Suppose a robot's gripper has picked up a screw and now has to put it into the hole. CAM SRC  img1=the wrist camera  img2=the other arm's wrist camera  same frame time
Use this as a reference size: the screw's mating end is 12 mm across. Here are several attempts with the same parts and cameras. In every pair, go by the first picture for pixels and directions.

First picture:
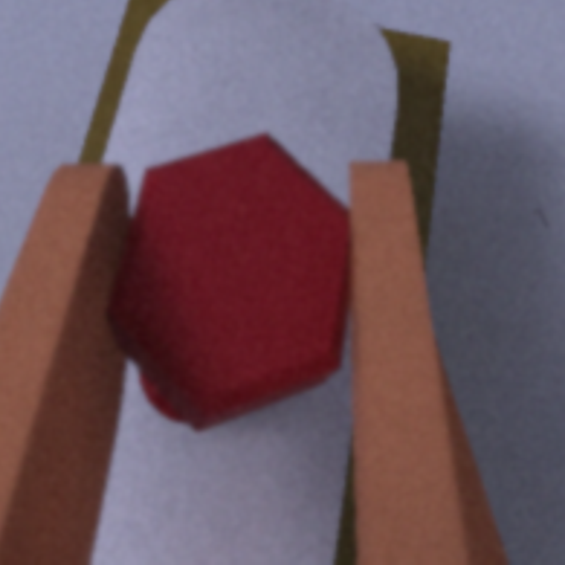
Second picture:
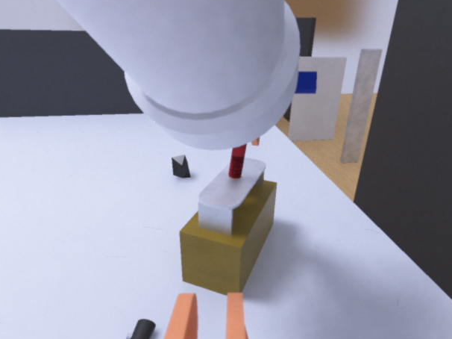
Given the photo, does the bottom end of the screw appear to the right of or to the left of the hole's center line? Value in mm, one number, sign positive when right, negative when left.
0
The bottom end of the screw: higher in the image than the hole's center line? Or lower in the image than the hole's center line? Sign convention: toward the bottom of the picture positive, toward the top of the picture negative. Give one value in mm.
+4
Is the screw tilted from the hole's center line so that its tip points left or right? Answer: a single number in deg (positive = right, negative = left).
-7
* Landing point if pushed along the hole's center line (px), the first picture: (191, 367)

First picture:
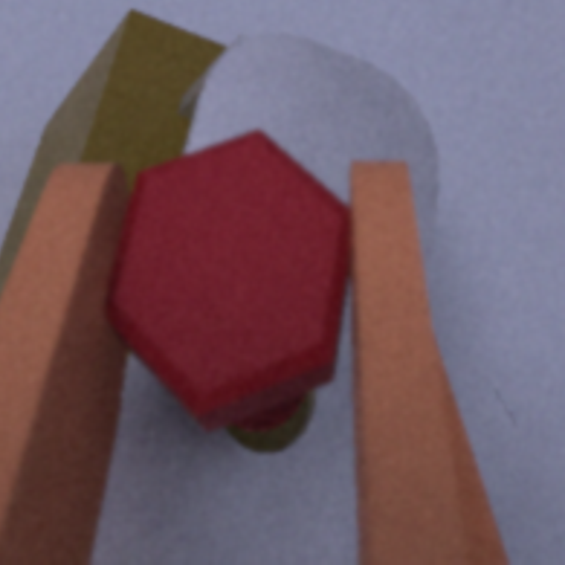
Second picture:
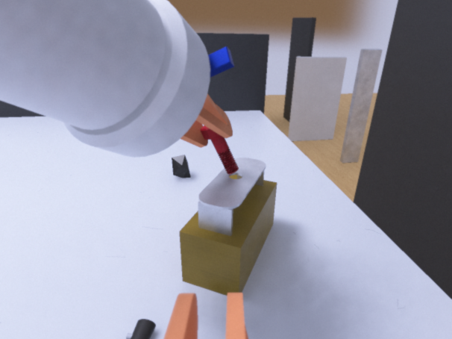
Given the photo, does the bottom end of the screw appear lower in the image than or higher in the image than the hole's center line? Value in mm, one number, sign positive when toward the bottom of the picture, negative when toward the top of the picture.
-2
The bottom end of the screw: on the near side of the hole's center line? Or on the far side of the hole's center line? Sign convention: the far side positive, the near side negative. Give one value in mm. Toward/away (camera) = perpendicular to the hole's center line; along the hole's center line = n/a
-2
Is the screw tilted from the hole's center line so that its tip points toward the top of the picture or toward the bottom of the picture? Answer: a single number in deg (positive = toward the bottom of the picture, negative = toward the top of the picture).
+10
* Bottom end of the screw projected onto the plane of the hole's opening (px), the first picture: (243, 379)

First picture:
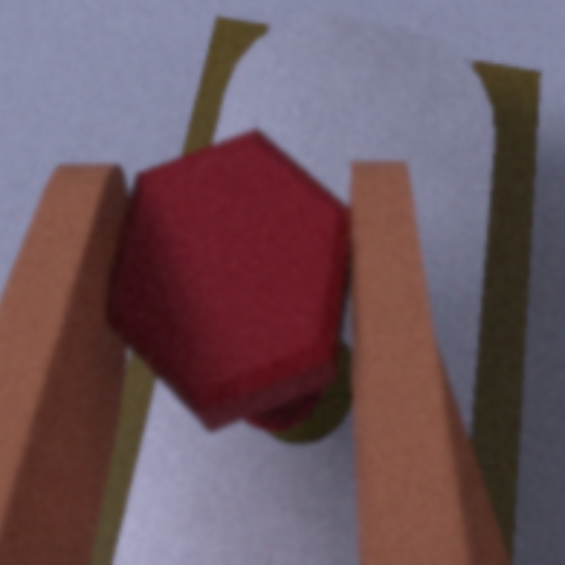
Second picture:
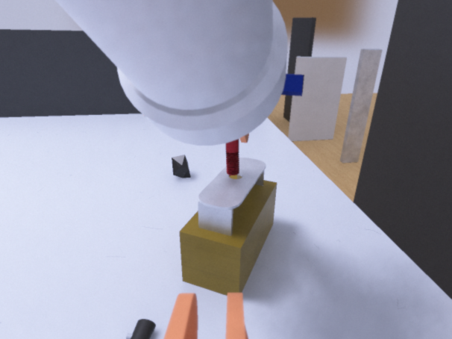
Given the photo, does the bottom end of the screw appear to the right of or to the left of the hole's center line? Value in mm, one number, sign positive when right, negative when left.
-3
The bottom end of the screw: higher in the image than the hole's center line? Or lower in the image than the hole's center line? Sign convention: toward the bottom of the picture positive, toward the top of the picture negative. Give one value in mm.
0
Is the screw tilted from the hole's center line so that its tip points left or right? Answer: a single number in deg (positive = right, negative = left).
+3
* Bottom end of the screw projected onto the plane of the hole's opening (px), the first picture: (276, 376)

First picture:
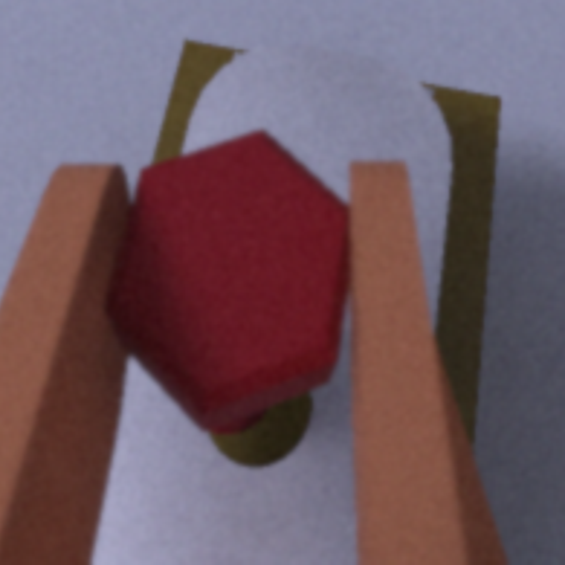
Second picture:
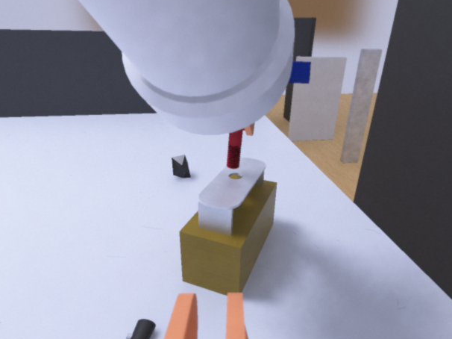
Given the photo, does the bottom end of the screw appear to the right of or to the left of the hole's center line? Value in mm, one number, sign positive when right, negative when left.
-3
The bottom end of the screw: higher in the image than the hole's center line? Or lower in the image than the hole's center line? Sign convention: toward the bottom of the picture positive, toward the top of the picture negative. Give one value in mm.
-1
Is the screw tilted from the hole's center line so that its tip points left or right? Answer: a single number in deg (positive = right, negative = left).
-3
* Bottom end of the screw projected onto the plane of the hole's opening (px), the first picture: (231, 389)

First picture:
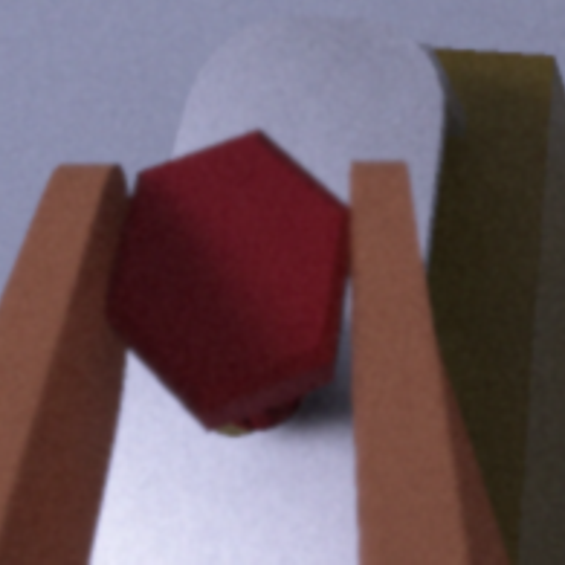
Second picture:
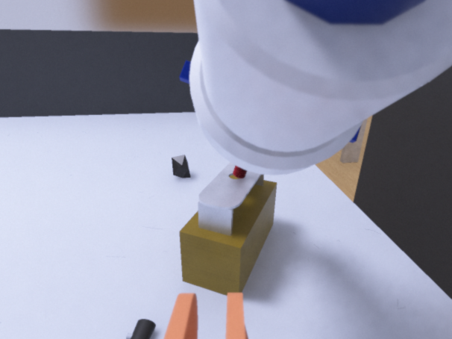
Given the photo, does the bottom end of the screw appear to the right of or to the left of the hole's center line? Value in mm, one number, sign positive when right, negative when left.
+3
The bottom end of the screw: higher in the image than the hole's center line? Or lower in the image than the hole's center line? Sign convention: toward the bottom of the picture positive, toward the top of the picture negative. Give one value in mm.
+1
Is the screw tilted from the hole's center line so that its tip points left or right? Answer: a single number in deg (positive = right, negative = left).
-17
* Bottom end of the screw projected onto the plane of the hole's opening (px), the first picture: (263, 375)

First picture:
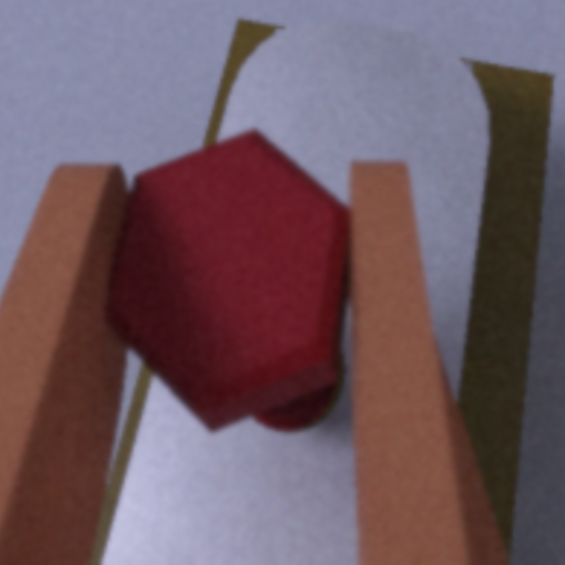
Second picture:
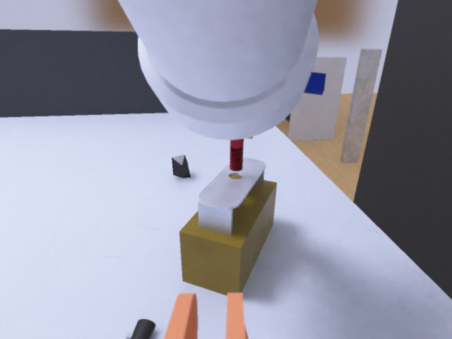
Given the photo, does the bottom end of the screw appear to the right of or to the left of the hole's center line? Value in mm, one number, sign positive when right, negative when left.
0
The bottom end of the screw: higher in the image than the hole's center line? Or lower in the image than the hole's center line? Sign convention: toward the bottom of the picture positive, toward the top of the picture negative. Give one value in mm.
+2
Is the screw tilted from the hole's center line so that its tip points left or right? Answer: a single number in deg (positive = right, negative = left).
0
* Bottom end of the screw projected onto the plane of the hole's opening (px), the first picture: (294, 384)
